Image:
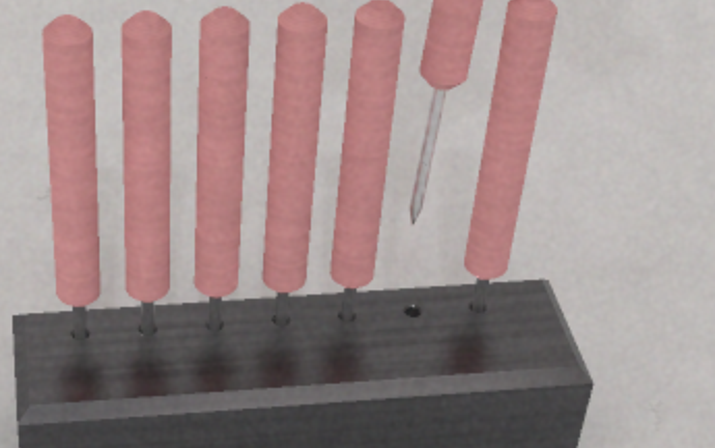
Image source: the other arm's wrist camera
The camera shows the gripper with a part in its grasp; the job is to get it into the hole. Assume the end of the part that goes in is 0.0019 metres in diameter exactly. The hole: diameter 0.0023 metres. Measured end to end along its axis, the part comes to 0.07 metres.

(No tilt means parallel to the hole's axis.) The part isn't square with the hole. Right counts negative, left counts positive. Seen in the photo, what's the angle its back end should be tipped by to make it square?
3°
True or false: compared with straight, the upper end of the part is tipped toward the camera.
False
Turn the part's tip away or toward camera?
away
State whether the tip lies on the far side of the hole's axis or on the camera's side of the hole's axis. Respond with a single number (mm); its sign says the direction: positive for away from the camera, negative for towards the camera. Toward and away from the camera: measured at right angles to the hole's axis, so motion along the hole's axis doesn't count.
-1.5
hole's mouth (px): (412, 311)
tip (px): (412, 224)
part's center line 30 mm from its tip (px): (451, 34)
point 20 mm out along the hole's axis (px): (427, 208)
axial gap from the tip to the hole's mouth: 17.8 mm
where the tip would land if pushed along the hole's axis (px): (399, 315)
